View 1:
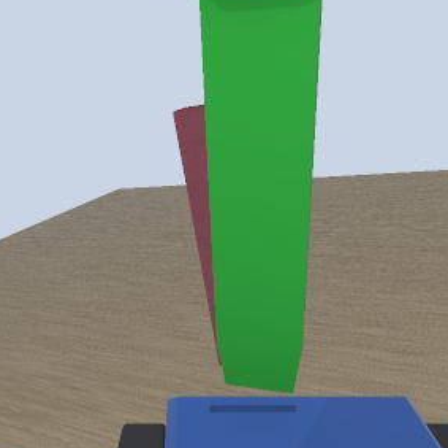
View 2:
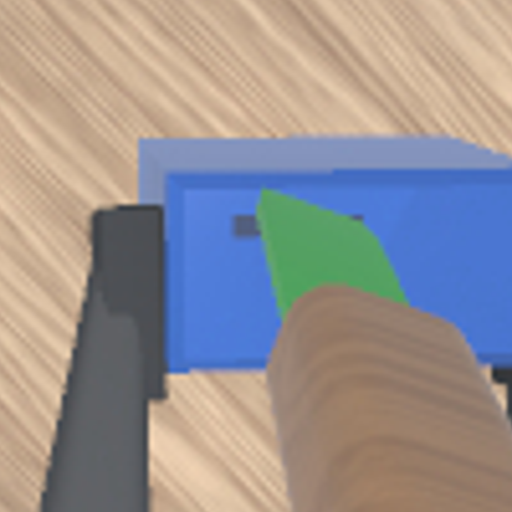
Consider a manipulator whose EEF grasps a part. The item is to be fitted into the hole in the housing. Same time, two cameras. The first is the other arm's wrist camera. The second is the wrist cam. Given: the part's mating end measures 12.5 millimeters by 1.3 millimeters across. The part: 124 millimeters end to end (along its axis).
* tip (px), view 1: (259, 387)
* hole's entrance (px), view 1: (253, 408)
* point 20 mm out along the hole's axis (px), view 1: (262, 282)
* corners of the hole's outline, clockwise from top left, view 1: (209, 405), (296, 405), (298, 412), (210, 412)
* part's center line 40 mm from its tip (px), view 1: (259, 97)
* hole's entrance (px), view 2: (297, 225)
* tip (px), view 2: (310, 206)
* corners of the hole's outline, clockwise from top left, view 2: (233, 216), (362, 214), (361, 235), (233, 237)
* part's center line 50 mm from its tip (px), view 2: (364, 358)
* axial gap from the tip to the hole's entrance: 2.5 mm
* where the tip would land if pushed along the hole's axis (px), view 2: (306, 204)
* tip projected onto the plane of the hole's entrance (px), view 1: (258, 401)

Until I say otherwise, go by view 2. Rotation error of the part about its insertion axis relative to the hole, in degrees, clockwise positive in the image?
+20

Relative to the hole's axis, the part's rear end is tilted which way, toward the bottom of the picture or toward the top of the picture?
down

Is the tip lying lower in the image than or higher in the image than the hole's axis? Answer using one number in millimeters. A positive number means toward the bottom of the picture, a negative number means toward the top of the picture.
-2.2

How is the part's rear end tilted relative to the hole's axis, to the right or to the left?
left

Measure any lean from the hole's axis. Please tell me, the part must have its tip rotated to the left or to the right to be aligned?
To the left.

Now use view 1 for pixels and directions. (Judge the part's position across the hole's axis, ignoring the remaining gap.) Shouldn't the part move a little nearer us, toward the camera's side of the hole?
Yes
